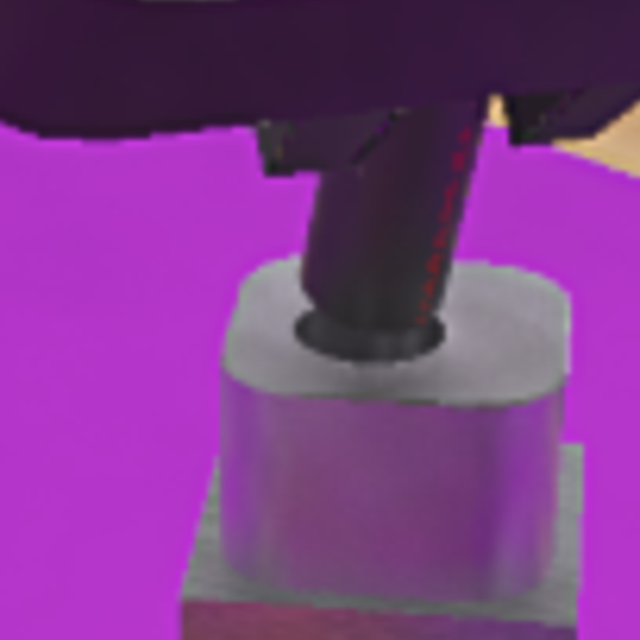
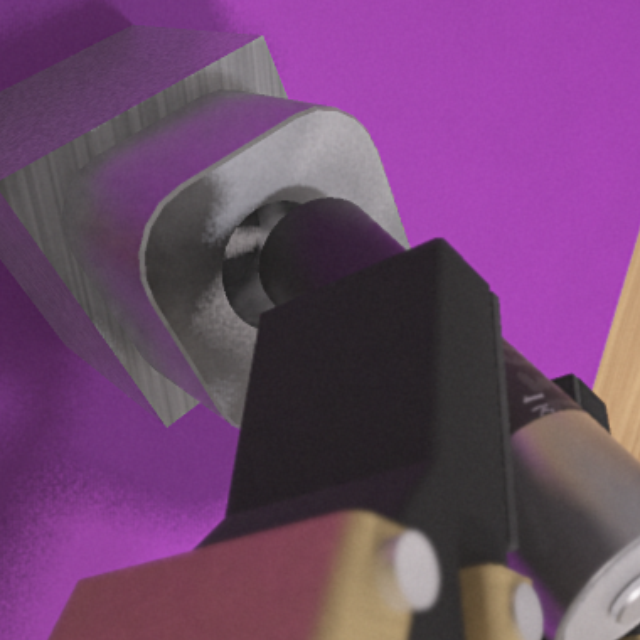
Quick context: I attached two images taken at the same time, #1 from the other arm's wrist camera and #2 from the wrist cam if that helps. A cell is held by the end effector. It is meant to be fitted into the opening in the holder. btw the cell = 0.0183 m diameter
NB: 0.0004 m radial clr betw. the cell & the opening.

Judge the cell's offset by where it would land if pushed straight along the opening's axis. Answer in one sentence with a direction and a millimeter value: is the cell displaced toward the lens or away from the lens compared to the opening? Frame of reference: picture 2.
It is displaced 2.3 mm away from the lens.

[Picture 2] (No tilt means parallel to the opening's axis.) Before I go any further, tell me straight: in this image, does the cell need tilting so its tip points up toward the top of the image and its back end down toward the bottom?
No

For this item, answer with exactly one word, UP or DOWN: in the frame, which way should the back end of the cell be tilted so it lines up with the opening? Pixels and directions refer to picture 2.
UP

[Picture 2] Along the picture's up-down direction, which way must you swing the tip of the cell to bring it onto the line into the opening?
Downward

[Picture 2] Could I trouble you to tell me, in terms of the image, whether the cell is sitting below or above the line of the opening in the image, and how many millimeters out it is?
Above, 3.4 mm

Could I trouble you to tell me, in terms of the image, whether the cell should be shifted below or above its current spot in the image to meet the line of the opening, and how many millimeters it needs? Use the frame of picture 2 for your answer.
Below, 3.4 mm

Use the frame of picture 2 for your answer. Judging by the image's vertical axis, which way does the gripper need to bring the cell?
Down
